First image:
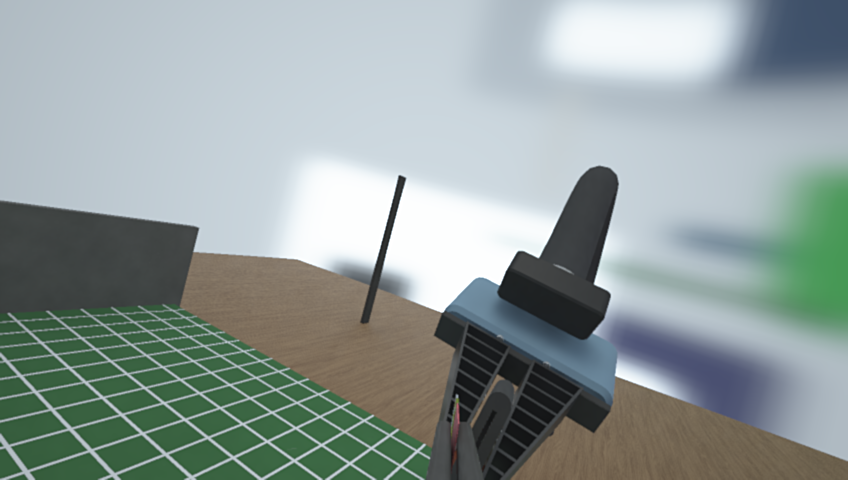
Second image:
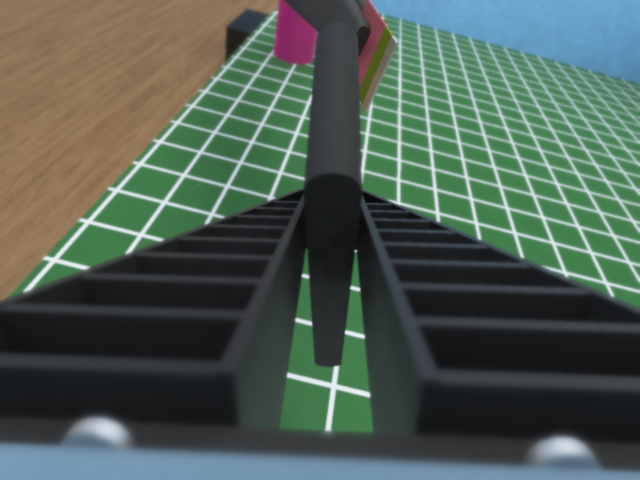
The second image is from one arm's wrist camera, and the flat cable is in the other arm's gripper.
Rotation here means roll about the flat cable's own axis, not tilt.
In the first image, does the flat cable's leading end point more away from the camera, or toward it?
away
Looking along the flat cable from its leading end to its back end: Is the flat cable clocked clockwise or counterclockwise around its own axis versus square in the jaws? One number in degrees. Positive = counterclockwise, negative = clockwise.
9
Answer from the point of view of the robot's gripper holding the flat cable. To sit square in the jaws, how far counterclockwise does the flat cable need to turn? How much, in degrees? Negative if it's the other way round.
9
